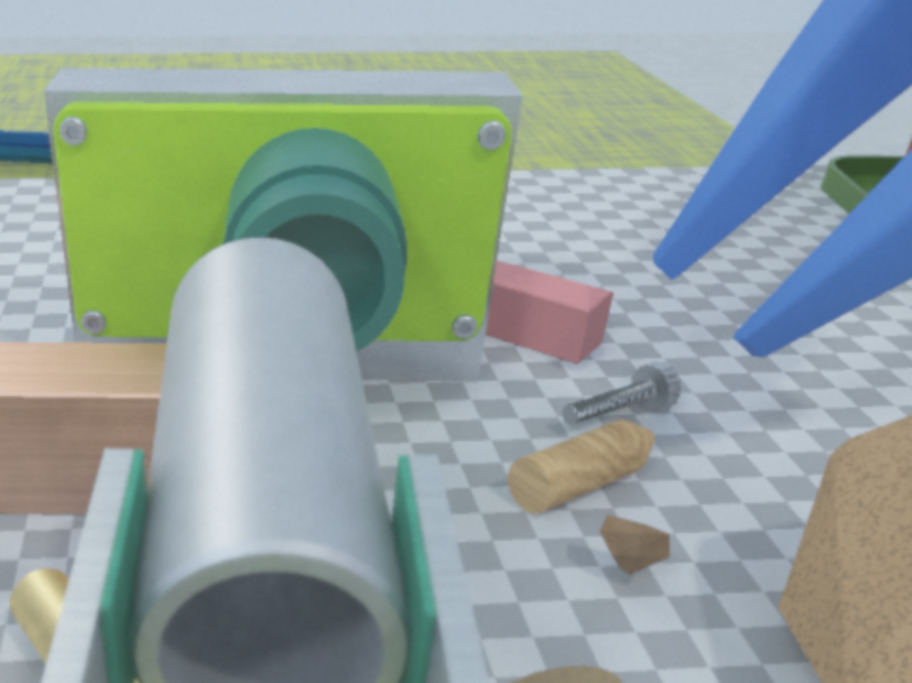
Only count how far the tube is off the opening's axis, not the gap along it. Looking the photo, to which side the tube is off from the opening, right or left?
Left
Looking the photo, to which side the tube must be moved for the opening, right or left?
Right
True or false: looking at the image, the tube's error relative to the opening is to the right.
False
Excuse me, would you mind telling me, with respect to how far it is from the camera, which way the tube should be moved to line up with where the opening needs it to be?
Farther from the camera
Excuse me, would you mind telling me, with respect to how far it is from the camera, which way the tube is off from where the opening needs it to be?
Too near the camera
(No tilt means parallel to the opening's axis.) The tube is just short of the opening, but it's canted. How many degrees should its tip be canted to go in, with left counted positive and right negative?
-2°
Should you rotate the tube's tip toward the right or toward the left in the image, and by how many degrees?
Toward the right, 2°
